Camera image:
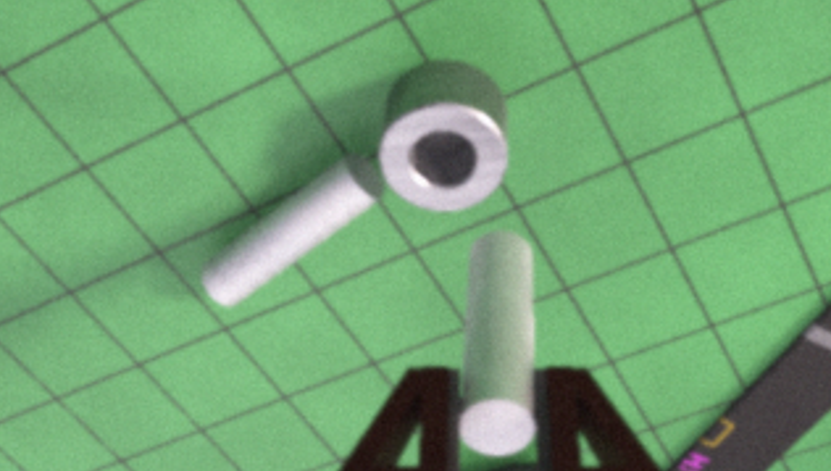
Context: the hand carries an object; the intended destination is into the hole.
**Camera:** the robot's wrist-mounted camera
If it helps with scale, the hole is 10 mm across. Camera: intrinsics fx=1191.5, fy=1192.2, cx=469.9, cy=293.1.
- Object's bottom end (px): (500, 256)
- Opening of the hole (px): (443, 160)
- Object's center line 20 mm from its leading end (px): (498, 348)
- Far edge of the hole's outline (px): (443, 188)
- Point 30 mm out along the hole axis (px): (436, 288)
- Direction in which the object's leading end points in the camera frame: [0.03, -0.60, 0.80]
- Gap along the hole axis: 18 mm
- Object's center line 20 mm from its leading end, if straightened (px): (501, 353)
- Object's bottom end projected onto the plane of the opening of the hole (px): (500, 185)
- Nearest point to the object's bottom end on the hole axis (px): (439, 231)

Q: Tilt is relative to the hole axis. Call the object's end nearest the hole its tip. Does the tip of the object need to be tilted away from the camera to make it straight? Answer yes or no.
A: no

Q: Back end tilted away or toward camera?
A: toward

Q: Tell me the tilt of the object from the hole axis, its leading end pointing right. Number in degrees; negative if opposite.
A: +1.2

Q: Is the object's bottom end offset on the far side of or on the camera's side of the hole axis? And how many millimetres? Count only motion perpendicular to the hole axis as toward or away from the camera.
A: 4 mm to the far side

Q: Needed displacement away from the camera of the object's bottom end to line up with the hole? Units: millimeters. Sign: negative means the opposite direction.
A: -4
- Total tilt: 2.8 degrees
